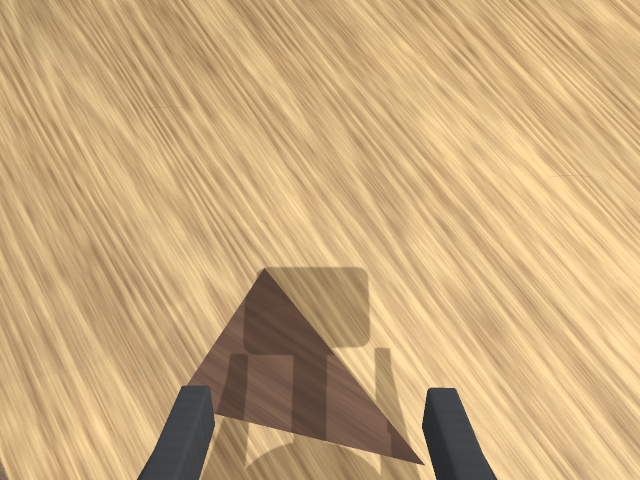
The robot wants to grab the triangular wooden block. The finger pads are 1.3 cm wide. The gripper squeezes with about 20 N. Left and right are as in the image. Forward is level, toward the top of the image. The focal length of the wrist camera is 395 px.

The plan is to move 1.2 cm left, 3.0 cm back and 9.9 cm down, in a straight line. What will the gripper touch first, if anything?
The triangular wooden block
